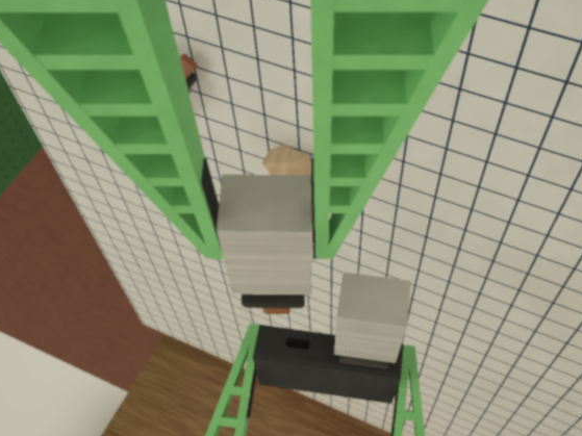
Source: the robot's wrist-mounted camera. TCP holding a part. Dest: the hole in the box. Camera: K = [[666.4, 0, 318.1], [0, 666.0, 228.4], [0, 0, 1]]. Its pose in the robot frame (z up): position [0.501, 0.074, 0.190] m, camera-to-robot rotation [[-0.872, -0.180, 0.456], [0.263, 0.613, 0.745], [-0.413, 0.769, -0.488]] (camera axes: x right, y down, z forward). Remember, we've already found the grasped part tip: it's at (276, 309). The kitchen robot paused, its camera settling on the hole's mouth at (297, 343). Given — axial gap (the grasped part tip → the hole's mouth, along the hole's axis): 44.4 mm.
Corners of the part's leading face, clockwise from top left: (263, 305), (289, 305), (289, 314), (263, 314)
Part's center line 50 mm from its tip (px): (268, 227)
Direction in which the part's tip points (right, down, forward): [-0.01, 0.50, 0.87]
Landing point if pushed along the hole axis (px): (283, 357)
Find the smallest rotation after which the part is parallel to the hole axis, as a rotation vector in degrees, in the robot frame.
[-1, 0, 1]
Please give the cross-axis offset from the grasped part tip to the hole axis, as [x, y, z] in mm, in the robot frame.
[-2.4, 0.5, -6.9]
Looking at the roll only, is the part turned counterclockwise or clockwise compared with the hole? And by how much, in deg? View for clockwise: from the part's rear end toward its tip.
Counterclockwise, 8°
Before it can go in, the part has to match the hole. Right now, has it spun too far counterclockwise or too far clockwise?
counterclockwise
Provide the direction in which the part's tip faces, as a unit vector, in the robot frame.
[0.32, 0.95, -0.04]
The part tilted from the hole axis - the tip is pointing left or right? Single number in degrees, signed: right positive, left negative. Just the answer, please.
-1
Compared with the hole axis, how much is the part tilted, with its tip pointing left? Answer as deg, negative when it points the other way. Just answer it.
+1
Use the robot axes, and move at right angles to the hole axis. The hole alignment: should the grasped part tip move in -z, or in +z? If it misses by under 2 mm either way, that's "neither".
-z
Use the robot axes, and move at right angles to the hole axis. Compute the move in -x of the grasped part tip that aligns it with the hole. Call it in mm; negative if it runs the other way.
+2
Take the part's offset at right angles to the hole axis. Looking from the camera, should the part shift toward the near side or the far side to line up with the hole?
Far side
